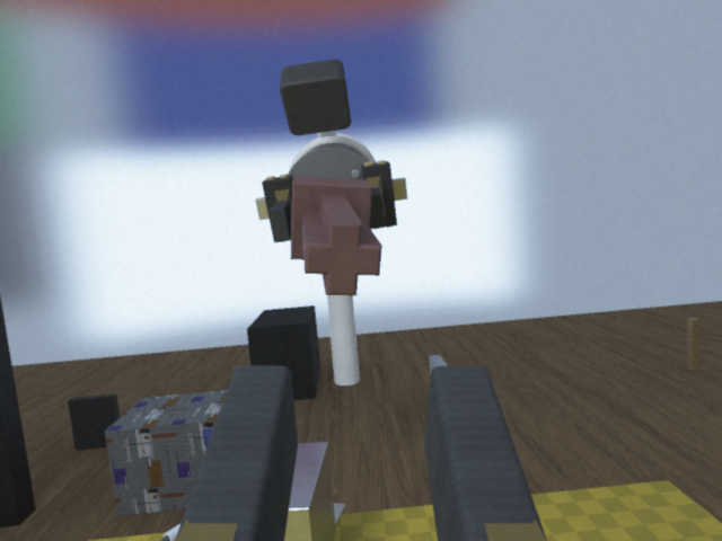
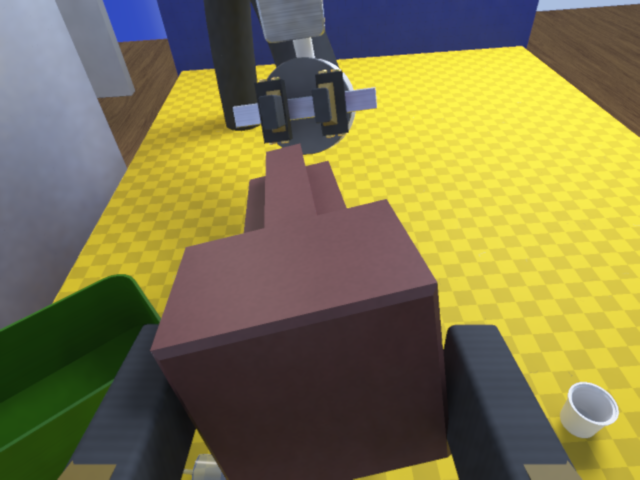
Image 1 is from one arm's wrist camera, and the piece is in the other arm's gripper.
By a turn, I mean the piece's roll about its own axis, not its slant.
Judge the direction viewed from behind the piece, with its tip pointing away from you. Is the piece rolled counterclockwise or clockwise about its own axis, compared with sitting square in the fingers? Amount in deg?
Counterclockwise, 12.1°
